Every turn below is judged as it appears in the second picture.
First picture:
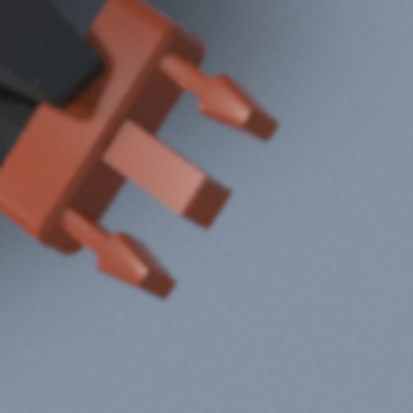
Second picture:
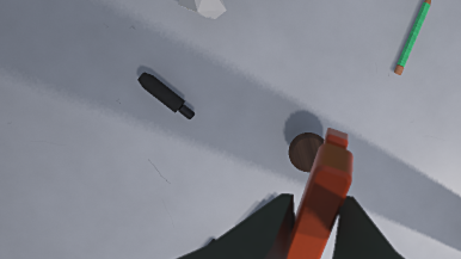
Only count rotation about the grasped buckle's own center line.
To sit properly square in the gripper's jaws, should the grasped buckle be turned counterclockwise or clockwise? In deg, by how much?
Counterclockwise, 19°
